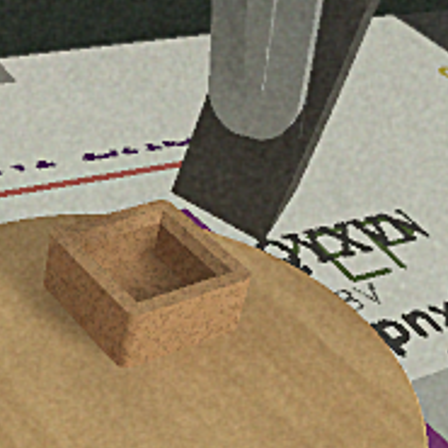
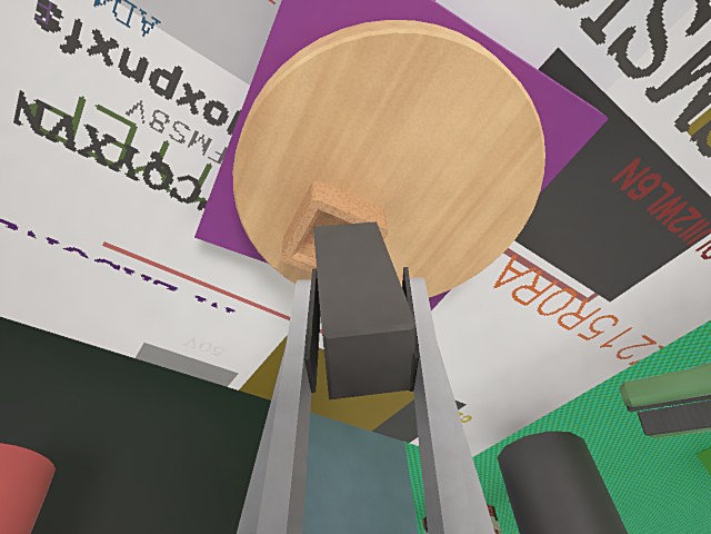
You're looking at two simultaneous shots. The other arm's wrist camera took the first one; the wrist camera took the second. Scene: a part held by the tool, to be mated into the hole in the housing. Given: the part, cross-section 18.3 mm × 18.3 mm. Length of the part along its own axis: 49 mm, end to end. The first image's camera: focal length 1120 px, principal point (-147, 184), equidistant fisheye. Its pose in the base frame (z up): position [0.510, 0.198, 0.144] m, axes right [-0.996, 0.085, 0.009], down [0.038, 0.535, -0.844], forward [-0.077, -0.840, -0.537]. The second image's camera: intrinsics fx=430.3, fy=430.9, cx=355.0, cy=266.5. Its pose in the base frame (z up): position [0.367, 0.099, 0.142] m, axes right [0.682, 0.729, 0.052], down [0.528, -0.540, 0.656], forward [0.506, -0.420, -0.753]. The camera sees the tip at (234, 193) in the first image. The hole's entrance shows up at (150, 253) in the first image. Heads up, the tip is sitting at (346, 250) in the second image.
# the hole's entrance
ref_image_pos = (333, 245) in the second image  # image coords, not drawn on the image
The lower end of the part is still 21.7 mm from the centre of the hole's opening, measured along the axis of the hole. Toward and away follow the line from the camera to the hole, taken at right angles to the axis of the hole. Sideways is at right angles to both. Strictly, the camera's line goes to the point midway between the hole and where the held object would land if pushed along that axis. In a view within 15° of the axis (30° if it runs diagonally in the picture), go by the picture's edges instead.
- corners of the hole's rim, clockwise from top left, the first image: (81, 237), (160, 215), (220, 268), (138, 294)
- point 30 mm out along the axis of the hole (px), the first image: (175, 116)
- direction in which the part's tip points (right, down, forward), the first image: [-0.10, 0.74, 0.66]
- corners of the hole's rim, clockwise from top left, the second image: (320, 215), (371, 235), (345, 273), (297, 255)
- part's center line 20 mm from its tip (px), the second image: (354, 287)
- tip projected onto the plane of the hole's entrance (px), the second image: (343, 210)
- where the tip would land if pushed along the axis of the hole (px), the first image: (211, 292)
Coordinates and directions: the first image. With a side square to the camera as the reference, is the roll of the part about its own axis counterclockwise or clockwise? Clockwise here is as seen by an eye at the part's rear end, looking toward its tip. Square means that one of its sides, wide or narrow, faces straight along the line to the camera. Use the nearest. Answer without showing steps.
clockwise
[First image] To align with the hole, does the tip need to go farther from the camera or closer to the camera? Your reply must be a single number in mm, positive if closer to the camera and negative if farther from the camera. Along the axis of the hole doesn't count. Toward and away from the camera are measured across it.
-8.3
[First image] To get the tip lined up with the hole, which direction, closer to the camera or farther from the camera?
farther
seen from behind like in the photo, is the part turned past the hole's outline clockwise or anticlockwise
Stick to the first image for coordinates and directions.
anticlockwise
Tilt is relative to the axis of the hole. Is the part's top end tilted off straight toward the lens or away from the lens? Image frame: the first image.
Toward the lens, 7 degrees.
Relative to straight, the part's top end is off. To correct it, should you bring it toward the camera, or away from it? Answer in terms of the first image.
away
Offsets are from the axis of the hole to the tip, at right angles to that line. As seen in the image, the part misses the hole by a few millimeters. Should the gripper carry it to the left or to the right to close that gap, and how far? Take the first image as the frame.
To the left, 13.1 mm
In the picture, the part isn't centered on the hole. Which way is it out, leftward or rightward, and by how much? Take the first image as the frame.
Rightward, 13.1 mm
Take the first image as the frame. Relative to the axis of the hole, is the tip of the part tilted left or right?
left
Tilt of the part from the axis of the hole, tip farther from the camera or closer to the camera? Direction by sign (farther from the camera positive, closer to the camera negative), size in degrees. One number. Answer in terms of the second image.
10
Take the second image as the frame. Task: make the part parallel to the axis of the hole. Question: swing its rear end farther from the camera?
yes
